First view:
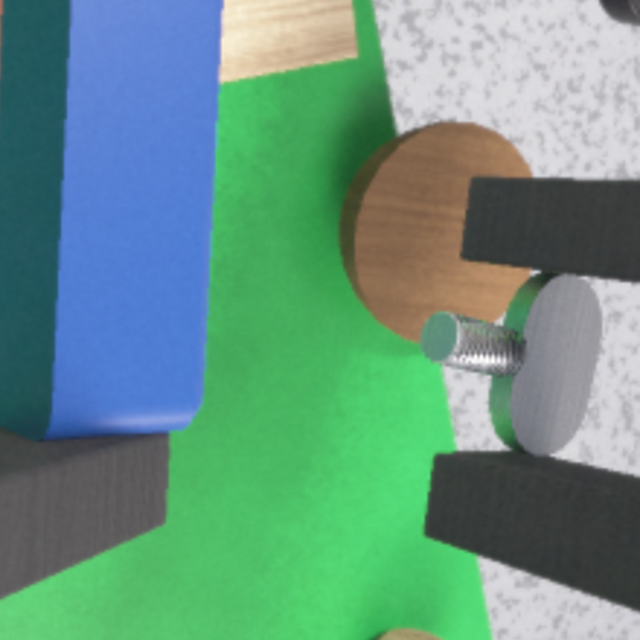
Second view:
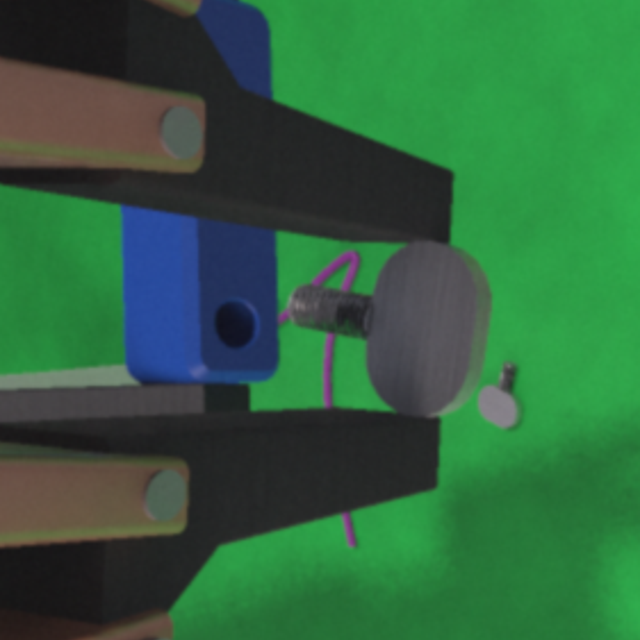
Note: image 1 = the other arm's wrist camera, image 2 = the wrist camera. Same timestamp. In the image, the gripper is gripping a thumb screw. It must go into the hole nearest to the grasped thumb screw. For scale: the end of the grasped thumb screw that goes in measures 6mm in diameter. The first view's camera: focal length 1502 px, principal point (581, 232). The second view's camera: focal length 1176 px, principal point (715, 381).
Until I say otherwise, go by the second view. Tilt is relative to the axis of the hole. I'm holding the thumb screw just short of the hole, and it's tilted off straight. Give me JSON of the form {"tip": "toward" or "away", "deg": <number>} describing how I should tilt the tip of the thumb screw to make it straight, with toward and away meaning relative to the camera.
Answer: {"tip": "away", "deg": 9}
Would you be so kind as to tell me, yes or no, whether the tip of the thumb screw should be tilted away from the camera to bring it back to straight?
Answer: Yes
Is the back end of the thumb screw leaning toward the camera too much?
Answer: No
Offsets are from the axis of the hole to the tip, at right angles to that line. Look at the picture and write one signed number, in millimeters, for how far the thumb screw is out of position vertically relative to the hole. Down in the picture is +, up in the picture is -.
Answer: -2 mm
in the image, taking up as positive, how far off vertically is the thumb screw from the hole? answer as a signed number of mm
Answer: +2 mm
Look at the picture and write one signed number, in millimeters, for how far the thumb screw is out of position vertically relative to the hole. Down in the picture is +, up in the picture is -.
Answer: -2 mm
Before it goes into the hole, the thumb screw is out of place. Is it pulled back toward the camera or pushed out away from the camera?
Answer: Pulled back
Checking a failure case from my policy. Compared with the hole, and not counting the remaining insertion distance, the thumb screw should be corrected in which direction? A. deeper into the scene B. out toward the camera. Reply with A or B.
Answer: A
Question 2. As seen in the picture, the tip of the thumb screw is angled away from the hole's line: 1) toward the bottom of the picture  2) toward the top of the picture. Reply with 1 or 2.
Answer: 2
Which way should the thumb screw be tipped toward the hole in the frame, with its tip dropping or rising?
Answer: dropping
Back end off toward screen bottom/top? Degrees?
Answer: Toward screen bottom, 13°
